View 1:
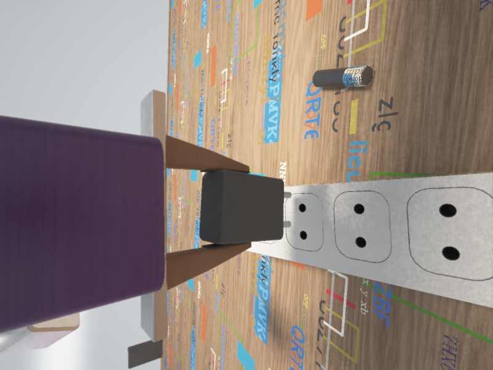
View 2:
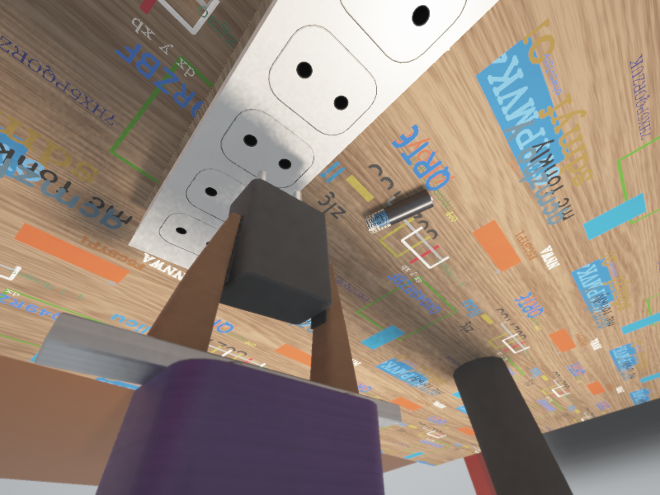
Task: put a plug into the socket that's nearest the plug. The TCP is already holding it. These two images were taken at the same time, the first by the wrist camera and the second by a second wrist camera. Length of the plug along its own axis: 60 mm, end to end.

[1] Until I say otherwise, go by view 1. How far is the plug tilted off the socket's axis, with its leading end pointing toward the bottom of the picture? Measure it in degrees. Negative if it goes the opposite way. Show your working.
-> Leading end at (289, 209)
50 mm back along its center line: (227, 206)
If it were straight, that would be at (227, 214)
The difference has a component of 7.6 px toward the top of the picture
At about 1.9 px/mm, that's 7.6 / 1.9 = 4.0 mm
Its back end leans asin(4.0 / 50) = 5° that way, so its leading end points toward the bottom of the picture
So: 5
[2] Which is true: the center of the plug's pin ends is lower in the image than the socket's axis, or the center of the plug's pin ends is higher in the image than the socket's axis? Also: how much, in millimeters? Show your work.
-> Leading end at (289, 209), socket at (302, 221)
Gap along the axis ≈ 14.8 mm
Pushed straight in, it lands at (303, 208)
Its miss has a component of 12.9 px toward the top of the picture
Scale that way ≈ 1.44 px/mm
Offset = 12.9 / 1.44 = 9.0 mm
So: higher, 9.0 mm
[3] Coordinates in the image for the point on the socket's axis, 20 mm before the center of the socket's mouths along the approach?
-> (283, 224)
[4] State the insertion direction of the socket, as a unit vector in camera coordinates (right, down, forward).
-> [0.76, 0.02, 0.65]
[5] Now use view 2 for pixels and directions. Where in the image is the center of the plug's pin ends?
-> (280, 184)
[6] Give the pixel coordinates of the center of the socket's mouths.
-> (268, 152)
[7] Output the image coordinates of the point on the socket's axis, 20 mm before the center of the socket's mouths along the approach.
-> (262, 179)
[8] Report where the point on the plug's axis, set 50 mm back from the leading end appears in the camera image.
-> (276, 277)
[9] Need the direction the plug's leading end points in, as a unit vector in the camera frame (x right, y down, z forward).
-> [-0.07, -0.79, 0.61]
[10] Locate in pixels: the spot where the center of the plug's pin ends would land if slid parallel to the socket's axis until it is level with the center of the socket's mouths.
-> (283, 164)
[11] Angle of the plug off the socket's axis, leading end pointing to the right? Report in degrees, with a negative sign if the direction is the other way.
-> -4
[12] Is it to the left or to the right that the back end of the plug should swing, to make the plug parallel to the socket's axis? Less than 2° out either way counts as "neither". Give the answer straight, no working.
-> left
